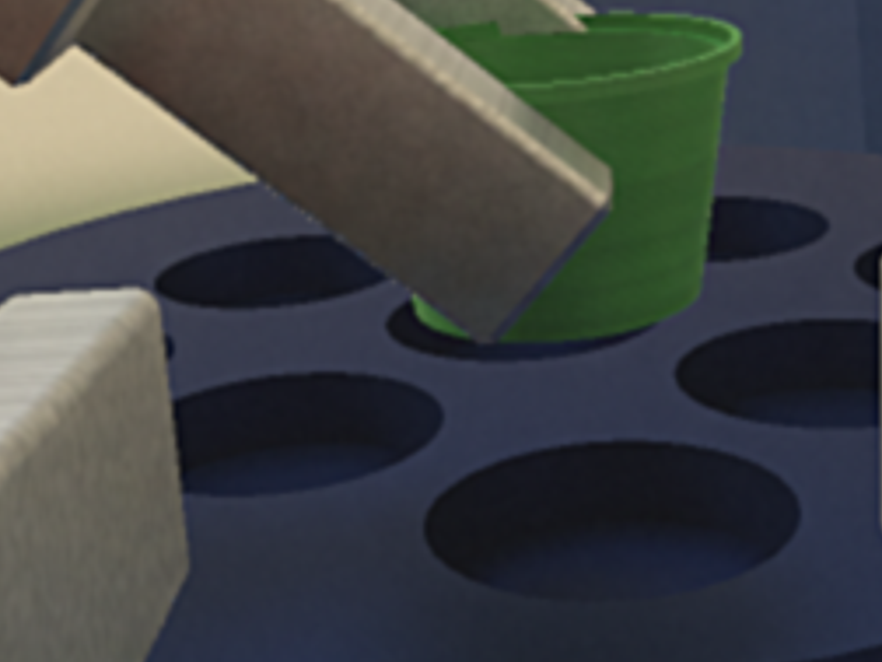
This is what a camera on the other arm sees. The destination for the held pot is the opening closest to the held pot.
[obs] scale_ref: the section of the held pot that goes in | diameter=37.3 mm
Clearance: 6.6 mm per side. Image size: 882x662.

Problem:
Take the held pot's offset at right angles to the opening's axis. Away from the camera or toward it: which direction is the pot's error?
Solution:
Away from the camera.

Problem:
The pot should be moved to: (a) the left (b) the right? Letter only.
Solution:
b
